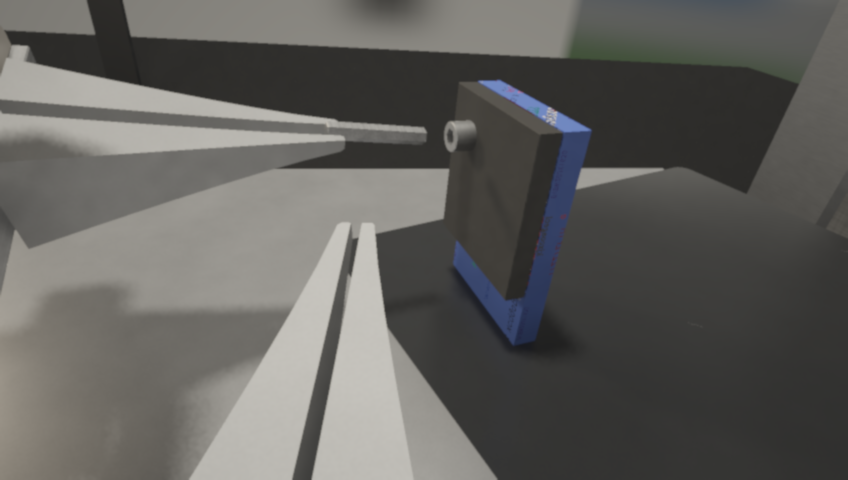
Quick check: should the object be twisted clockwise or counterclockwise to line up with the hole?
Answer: counterclockwise

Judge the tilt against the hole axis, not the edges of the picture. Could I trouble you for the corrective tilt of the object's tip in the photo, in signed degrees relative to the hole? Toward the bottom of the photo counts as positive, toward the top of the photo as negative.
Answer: -6°

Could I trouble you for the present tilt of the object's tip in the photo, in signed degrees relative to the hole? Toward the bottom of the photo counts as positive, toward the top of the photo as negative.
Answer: +6°

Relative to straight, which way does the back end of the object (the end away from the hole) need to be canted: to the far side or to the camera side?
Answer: Far side

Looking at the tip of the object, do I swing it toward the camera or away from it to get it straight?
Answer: Toward

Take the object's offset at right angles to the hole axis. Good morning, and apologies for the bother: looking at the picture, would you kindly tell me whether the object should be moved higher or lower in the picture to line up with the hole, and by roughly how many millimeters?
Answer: Lower, by 1.0 mm

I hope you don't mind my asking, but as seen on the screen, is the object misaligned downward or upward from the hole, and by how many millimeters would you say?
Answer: Upward, 1.0 mm
